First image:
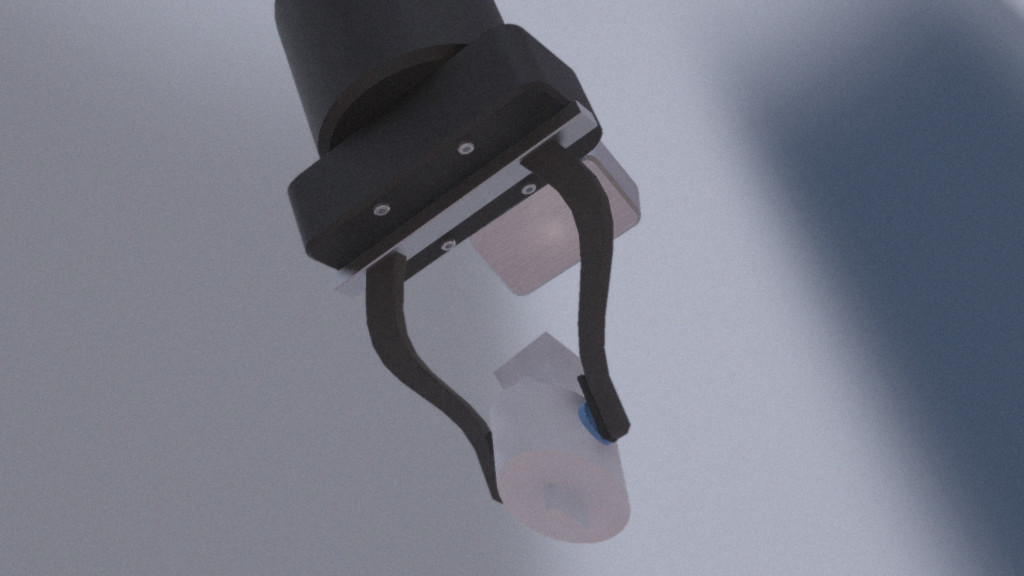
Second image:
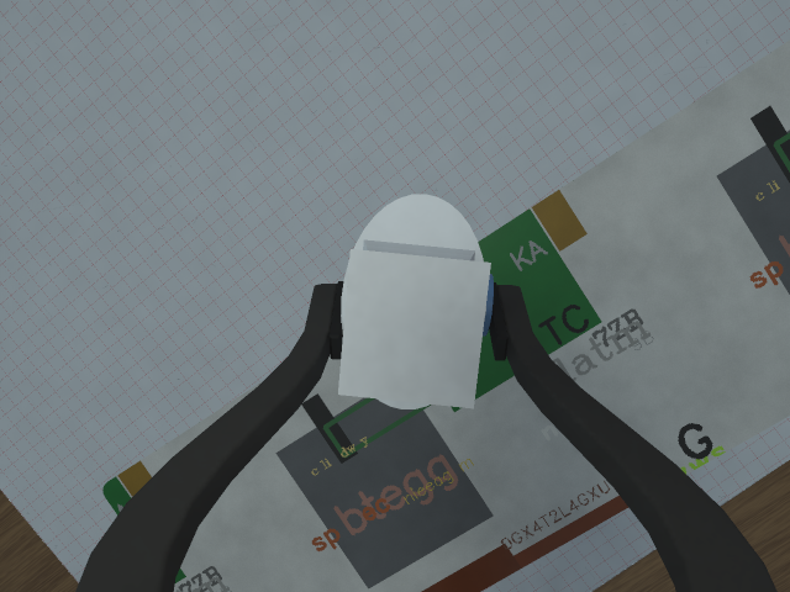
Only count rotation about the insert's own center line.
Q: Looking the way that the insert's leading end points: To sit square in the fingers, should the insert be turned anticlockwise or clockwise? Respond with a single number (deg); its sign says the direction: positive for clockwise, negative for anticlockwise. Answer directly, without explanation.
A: -5
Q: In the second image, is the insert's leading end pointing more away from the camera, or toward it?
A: away
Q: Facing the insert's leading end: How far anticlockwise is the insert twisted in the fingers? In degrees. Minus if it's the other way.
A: 5
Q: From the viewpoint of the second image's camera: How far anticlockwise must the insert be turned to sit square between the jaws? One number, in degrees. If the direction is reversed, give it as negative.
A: 5
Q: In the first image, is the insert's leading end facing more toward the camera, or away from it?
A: toward
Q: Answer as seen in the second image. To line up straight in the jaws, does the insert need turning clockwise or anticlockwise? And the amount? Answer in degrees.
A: anticlockwise, 5 deg
